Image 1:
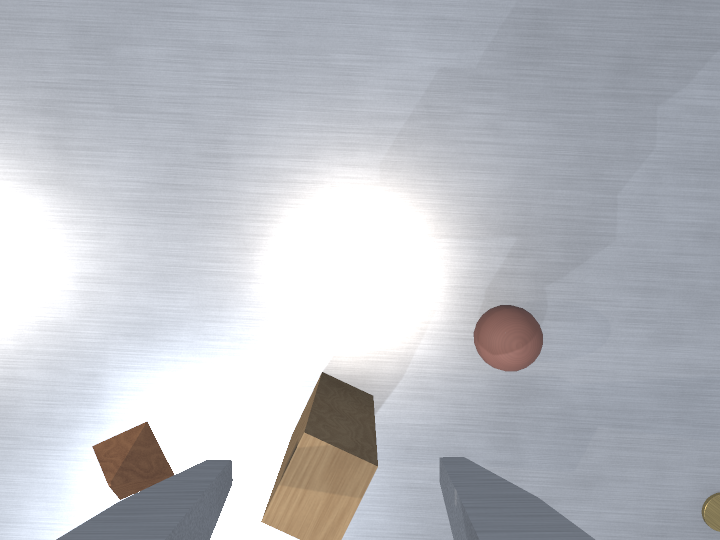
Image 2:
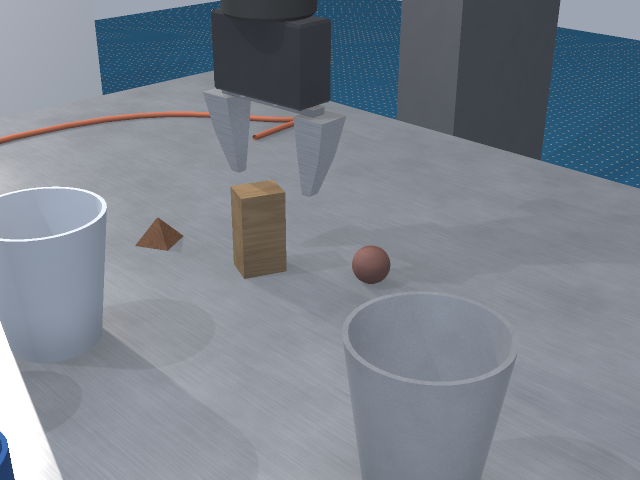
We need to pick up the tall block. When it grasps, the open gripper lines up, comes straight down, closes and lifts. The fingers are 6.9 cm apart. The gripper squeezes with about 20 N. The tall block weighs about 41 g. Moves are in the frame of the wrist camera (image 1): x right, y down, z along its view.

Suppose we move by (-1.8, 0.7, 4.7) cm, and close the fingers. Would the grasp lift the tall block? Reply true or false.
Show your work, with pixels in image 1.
Open fingertips: (221, 440) and (379, 438)
Their height above the table: 2.6 cm
Way in: clear.
The fingers overlap it by 4.2 cm from their tips.
Width at the pads: 3.6 cm
Once gripped, the pads press on it head-on.
Weight: about 41 g
Center of mass: (327, 447), 0.0 cm horizontally from the middle of where it's gripped
The pads can hold that.
Answer: true

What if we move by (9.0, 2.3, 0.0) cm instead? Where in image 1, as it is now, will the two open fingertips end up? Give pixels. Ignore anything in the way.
(502, 538) and (709, 537)

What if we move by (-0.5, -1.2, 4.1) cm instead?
(248, 399) and (411, 397)
